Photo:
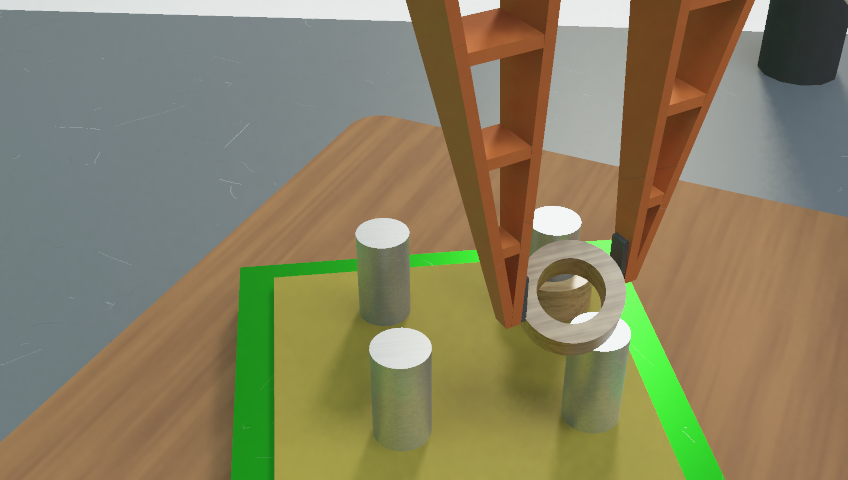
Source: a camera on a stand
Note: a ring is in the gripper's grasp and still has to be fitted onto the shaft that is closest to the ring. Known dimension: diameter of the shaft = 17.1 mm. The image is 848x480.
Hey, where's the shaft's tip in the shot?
[600, 331]

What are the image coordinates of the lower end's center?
[567, 305]

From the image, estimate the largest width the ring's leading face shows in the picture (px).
105

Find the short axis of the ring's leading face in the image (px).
98

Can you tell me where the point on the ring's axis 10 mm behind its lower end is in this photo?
[570, 294]

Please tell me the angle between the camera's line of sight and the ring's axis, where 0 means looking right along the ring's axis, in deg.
17

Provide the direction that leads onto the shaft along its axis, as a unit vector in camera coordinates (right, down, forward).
[0.00, 0.82, 0.57]

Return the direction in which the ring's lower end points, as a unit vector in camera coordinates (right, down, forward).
[0.07, 0.35, 0.93]

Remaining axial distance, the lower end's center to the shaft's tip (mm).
8.1 mm

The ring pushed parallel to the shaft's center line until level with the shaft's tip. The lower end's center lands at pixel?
[565, 327]

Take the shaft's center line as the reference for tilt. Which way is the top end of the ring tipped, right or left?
It's tipped right.

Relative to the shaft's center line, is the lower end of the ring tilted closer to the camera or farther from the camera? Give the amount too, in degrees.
35 deg farther

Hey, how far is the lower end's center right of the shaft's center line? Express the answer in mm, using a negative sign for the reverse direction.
-9.5

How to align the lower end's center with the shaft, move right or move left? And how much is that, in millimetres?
9.5 mm right
